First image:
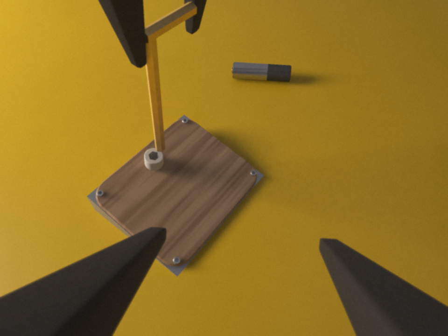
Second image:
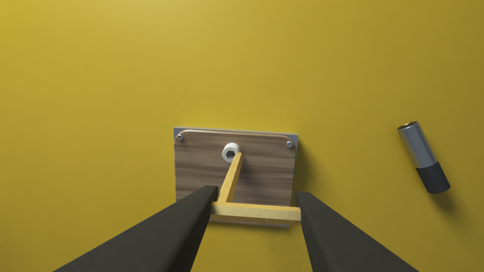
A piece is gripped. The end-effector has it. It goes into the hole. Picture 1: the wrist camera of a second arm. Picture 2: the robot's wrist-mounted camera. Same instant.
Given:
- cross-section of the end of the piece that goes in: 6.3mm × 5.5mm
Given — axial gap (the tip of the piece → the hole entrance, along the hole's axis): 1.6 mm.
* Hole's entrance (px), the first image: (153, 155)
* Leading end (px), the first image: (160, 148)
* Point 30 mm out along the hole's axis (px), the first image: (152, 127)
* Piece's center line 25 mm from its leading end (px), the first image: (157, 122)
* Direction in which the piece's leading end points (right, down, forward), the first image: [-0.10, 0.55, 0.83]
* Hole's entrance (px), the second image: (230, 154)
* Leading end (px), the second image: (239, 156)
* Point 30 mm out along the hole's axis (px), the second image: (223, 172)
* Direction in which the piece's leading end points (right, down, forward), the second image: [0.07, -0.17, 0.98]
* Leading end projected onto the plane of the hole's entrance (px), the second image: (239, 155)
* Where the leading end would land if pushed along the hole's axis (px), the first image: (160, 150)

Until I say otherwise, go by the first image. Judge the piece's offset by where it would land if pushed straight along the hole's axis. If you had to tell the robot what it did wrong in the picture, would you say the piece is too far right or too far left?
I'd say it's too far right.

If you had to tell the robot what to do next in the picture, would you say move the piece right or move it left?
I'd say move it left.

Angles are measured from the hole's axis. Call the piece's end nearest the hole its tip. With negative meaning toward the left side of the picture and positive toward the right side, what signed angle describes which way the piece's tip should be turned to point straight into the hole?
-3°

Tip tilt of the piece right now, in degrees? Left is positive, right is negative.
-3°

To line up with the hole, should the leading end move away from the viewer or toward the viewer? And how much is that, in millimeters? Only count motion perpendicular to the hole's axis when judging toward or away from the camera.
4.3 mm toward

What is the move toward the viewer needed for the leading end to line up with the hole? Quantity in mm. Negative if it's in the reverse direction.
4.3

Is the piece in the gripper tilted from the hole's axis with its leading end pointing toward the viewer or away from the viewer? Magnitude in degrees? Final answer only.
5° toward

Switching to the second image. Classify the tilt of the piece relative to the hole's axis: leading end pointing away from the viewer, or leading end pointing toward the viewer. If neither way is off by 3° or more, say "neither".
Away

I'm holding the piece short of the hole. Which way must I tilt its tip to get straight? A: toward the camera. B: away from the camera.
A
